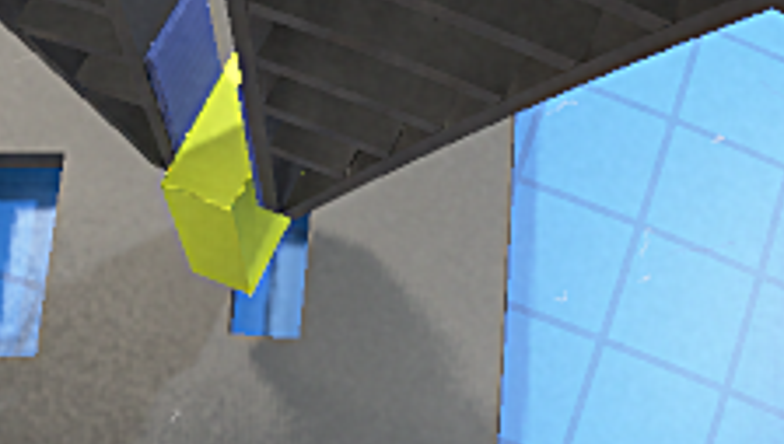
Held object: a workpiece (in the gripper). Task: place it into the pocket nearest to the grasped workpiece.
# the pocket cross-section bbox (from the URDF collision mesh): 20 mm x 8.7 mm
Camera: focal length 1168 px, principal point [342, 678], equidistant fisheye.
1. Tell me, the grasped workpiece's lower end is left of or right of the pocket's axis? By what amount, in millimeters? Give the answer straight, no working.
Left, 0.5 mm
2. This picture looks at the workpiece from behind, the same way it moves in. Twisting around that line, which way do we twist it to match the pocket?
Counterclockwise.
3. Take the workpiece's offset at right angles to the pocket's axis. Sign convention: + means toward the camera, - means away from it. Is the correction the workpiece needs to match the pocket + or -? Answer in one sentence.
The correction is +.
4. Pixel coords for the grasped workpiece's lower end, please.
[258, 214]
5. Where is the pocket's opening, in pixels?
[270, 259]
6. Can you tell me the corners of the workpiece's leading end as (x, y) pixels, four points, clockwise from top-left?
[264, 136], [322, 158], [252, 296], [192, 272]
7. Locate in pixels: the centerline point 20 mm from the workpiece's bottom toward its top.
[244, 136]
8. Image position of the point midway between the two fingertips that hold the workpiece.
[243, 156]
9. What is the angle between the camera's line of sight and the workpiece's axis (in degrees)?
23°
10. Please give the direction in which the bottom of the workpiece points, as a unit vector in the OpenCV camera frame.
[0.00, 0.00, 1.00]
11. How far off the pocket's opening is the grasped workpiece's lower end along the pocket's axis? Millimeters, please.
12.1 mm
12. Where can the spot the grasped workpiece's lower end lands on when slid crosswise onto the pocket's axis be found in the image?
[264, 222]
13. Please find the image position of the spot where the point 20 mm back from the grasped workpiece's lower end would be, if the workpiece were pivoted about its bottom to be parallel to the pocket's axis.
[244, 136]
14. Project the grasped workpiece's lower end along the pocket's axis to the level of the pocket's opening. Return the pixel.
[265, 251]
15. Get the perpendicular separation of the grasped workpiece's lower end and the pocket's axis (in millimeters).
1.3 mm
